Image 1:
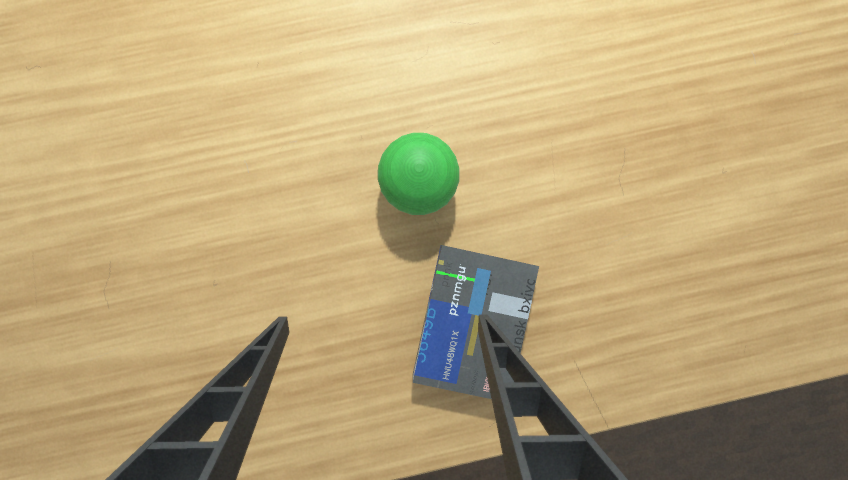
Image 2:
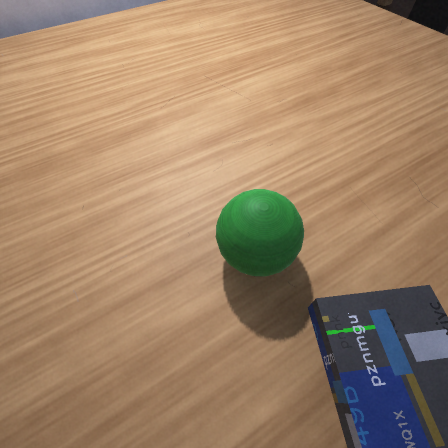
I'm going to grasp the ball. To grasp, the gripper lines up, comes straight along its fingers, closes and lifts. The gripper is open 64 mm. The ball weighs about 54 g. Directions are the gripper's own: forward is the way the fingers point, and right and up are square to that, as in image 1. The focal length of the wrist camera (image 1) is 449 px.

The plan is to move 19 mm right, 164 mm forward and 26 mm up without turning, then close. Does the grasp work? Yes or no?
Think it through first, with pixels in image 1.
Open fingertips: [375, 140] and [474, 140]
Their height above the table: 45 mm
Way in: clear.
The fingers overlap it by 10 mm from their tips.
They meet a corner or a slope.
That's too steep for friction to hold.
Answer: No

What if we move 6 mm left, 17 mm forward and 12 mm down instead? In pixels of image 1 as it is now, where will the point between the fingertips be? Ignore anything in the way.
[371, 322]

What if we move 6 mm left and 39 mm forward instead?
[374, 268]

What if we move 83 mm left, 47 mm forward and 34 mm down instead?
[212, 326]

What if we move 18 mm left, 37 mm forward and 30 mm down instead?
[349, 330]

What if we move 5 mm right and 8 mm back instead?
[397, 336]

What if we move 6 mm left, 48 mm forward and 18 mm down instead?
[376, 294]

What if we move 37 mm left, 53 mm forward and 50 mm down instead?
[317, 346]

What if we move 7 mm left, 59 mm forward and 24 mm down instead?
[377, 292]
